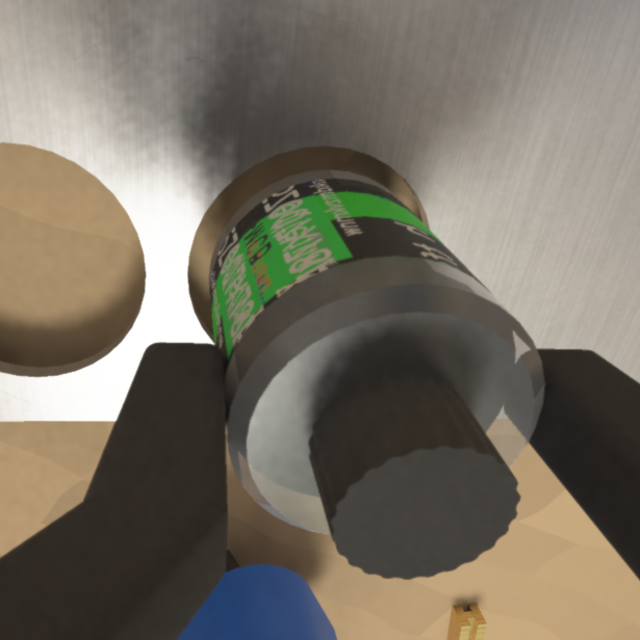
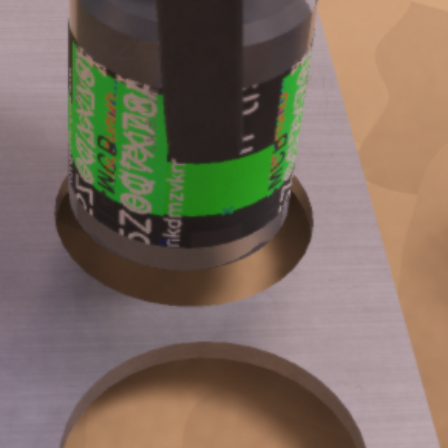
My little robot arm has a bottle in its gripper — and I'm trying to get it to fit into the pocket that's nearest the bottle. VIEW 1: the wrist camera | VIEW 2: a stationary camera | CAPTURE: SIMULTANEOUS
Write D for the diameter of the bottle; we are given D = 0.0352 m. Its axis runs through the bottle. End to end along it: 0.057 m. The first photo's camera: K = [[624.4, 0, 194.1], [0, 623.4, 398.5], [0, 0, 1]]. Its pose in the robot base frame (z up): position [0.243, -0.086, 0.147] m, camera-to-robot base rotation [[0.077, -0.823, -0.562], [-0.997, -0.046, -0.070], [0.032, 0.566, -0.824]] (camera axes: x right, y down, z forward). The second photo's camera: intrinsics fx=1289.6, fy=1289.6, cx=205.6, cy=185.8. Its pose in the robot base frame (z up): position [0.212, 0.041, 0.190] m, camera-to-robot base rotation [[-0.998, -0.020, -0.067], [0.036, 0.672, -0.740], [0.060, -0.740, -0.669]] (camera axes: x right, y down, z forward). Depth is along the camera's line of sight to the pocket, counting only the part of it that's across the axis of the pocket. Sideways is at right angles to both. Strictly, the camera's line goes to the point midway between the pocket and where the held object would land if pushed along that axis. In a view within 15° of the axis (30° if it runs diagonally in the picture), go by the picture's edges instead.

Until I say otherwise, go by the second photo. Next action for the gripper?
It's lined up and straight, so guide it straight in.
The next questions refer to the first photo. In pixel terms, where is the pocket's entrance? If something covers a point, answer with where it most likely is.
(308, 274)
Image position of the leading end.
(311, 273)
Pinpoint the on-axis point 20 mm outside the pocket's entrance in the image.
(333, 328)
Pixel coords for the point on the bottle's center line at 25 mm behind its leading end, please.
(346, 348)
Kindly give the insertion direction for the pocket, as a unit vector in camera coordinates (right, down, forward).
[-0.03, -0.57, 0.82]
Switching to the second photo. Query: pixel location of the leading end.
(178, 200)
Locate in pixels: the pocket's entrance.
(184, 211)
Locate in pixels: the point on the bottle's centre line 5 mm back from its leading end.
(180, 177)
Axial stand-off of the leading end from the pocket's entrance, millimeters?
2.3 mm
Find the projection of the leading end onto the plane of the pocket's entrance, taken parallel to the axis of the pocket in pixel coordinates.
(178, 211)
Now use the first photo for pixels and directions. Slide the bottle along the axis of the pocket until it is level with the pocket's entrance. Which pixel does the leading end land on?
(309, 268)
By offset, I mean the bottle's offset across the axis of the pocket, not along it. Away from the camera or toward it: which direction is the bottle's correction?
Away from the camera.
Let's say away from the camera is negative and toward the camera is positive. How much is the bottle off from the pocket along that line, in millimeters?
+0.9 mm
